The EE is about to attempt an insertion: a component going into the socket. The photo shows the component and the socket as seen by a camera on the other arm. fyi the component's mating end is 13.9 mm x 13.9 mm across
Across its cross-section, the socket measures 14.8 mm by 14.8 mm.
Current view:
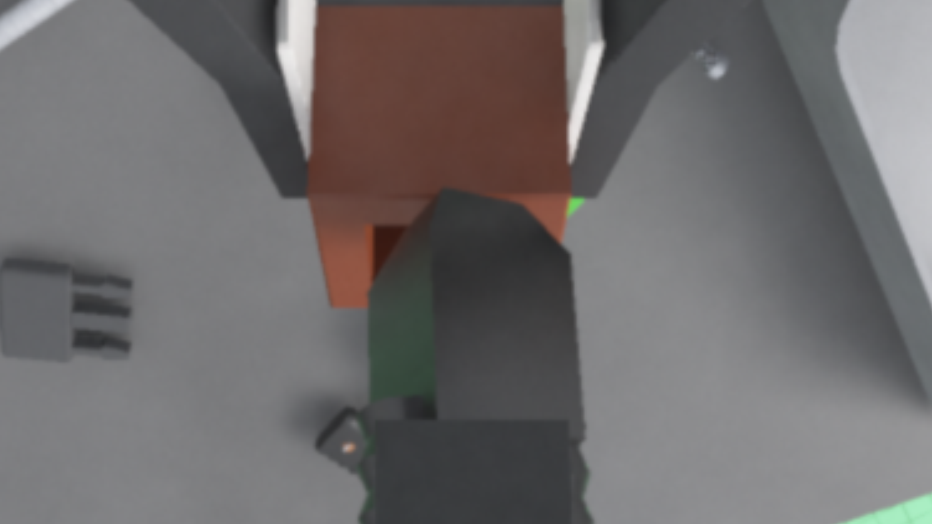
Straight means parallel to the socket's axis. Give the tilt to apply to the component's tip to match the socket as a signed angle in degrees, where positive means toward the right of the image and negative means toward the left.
+2°

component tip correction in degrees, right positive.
2

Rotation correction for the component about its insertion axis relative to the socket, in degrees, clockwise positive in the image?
-25

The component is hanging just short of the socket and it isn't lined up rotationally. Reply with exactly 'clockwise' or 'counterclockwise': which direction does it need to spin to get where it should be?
counterclockwise

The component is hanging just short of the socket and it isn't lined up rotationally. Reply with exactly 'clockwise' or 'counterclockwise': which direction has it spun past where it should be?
clockwise

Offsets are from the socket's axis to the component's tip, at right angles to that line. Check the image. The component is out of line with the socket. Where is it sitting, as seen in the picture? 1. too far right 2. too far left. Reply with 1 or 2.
1

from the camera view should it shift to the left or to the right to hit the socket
to the left

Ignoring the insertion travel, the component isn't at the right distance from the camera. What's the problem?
It's too close to the camera.
